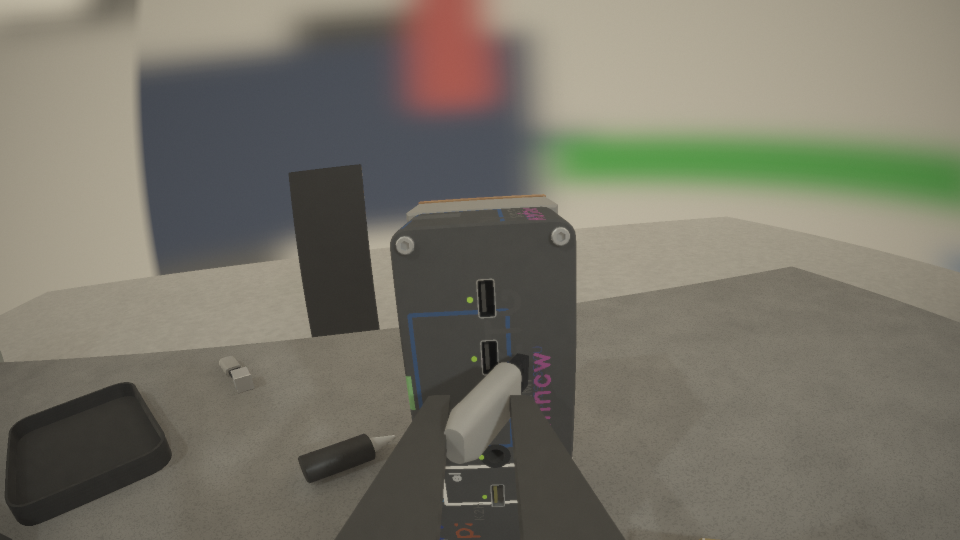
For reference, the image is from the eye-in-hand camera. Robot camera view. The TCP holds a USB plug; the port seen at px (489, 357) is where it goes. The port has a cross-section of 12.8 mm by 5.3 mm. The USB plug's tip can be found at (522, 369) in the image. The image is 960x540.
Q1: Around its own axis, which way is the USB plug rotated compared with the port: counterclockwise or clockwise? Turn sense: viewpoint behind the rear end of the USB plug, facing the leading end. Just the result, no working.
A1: clockwise
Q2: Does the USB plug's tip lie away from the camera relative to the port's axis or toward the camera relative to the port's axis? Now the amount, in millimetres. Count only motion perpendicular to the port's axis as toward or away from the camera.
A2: away, 4 mm
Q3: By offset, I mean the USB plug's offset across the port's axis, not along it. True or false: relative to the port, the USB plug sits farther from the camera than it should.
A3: True
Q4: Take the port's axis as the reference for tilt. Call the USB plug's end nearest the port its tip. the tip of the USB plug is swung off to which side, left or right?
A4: right
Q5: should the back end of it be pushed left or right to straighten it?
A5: right
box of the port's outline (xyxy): [481, 340, 498, 374]
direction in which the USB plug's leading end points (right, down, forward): [0.46, -0.26, 0.85]
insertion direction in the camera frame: [0.01, -0.24, 0.97]
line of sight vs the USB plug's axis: 36°
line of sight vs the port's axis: 25°
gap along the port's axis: 3 mm
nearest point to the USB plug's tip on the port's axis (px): (490, 361)
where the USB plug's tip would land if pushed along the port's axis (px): (522, 365)
